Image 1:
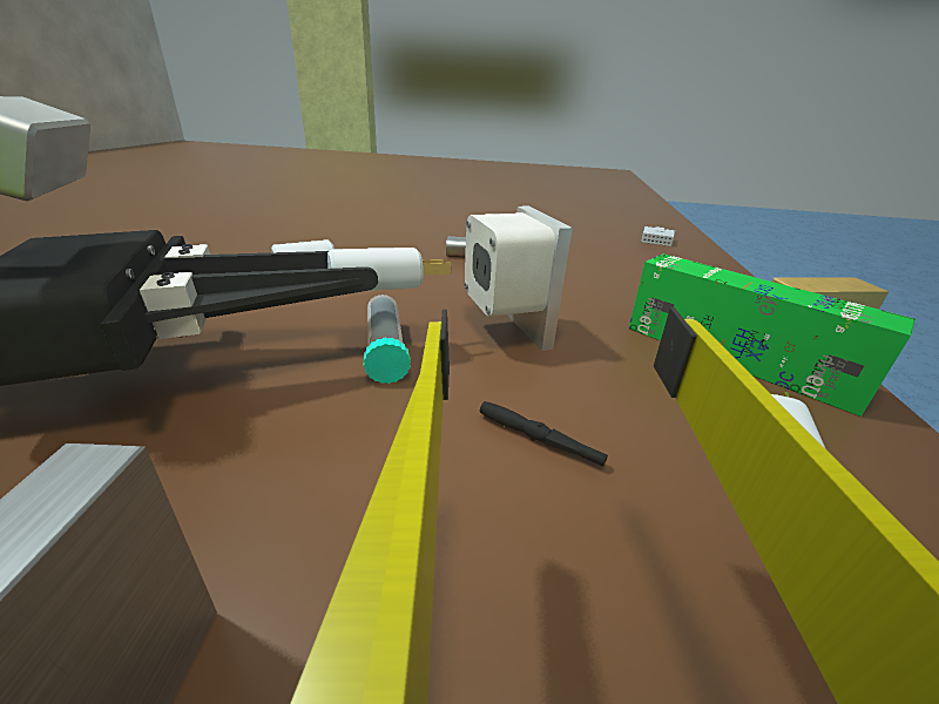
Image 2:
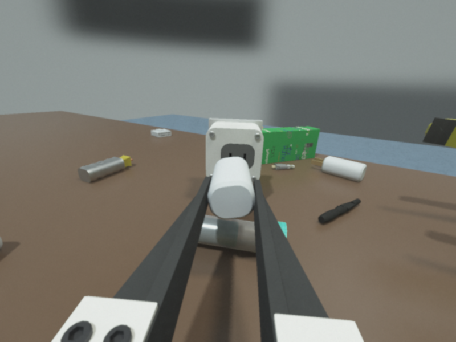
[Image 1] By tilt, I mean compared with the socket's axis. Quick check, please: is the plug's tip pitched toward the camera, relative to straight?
No

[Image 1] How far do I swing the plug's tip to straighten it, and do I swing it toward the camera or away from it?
2°, toward the camera

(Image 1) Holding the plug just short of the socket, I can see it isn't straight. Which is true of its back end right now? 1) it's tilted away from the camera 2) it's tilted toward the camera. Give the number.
2

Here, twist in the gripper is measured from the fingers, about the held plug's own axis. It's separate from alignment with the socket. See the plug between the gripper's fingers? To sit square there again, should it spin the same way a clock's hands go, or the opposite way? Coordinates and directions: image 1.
It should spin the same way as a clock's hands, by 10°.

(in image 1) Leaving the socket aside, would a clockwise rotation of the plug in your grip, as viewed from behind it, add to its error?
No

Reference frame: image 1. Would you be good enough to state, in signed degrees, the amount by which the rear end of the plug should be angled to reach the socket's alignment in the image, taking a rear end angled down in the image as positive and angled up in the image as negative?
+2°

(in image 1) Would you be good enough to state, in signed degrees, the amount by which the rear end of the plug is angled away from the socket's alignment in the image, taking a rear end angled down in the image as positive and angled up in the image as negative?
-2°

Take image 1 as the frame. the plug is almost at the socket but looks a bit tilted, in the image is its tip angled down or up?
its tip is angled down.

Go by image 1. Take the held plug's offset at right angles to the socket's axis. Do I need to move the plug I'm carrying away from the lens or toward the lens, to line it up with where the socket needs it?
I need to move it toward the lens.

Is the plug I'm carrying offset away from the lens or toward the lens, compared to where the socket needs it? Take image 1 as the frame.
It's offset away from the lens.

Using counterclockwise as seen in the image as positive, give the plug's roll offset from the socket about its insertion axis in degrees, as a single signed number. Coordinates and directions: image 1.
10

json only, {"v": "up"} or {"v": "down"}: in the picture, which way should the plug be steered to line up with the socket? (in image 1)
{"v": "down"}
